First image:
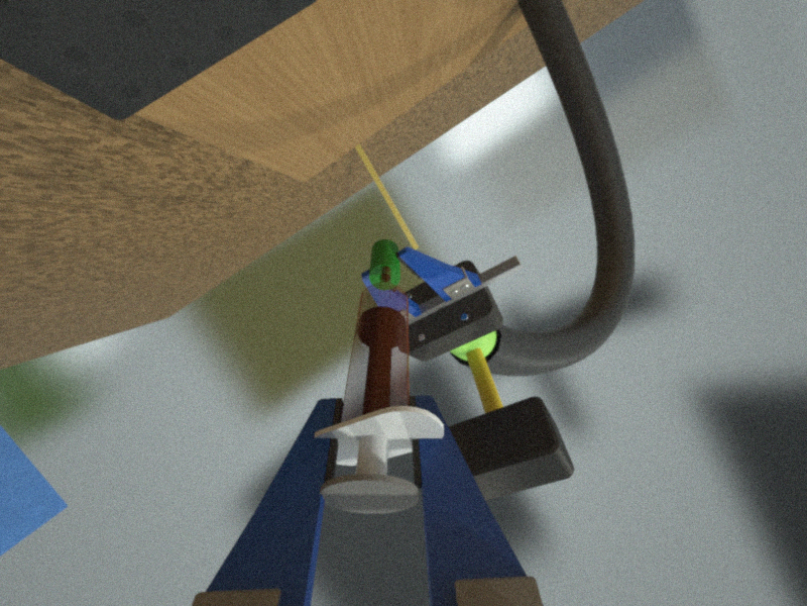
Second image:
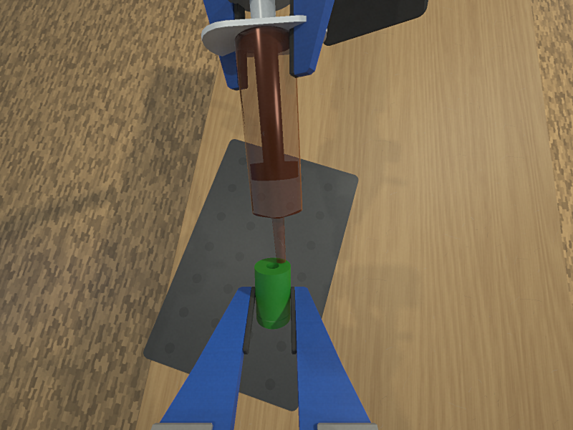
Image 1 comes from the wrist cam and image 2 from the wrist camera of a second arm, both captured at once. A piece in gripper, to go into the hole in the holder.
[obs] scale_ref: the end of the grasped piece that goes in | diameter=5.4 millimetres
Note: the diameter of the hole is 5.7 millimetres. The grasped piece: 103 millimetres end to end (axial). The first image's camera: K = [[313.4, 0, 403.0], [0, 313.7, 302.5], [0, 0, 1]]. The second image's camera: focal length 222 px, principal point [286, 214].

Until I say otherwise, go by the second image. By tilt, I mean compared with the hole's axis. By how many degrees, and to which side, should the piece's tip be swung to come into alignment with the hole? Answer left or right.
3 degrees, left

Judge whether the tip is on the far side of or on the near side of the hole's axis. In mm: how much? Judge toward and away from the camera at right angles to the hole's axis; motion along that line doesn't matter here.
Far side, 3.6 mm

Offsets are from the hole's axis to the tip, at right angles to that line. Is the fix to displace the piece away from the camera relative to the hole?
No

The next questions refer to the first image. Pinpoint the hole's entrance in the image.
[384, 277]

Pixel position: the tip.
[386, 269]

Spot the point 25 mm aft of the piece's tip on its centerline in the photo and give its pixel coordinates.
[384, 302]

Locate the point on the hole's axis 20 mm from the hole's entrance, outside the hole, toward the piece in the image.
[384, 301]

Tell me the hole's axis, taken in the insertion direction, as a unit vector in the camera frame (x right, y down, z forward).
[-0.04, -0.63, 0.78]

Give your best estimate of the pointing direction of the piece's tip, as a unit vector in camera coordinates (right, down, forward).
[0.00, -0.66, 0.75]

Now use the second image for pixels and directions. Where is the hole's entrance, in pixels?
[272, 265]

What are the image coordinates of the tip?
[281, 261]

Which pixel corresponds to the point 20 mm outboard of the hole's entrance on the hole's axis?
[271, 222]

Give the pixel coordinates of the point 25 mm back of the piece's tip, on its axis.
[277, 208]

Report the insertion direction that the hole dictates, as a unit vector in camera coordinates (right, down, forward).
[0.00, 0.97, 0.26]

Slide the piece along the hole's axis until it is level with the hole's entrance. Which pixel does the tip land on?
[281, 261]

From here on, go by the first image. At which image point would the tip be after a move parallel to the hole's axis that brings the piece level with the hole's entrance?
[386, 269]
